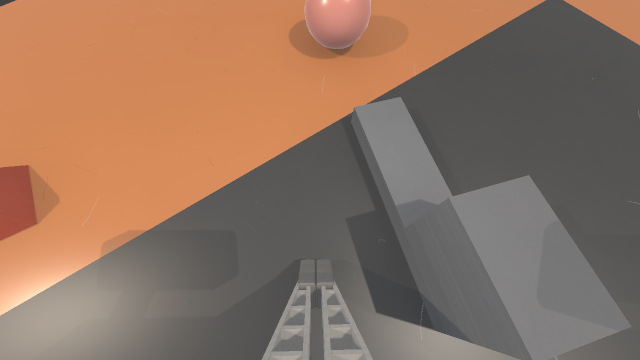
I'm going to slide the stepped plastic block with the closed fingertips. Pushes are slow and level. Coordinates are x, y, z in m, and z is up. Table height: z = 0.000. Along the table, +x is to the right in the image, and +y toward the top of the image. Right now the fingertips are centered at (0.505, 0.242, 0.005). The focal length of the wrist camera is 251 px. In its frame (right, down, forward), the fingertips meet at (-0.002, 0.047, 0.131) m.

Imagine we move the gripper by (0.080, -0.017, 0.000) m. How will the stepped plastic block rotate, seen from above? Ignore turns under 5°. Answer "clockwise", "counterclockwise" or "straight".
counterclockwise

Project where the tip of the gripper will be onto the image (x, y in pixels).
(475, 306)

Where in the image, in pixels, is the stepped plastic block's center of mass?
(446, 226)

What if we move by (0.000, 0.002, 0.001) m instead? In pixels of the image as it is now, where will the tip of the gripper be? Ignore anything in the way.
(315, 265)

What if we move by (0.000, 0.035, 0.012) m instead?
(316, 199)

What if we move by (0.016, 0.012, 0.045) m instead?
(357, 226)
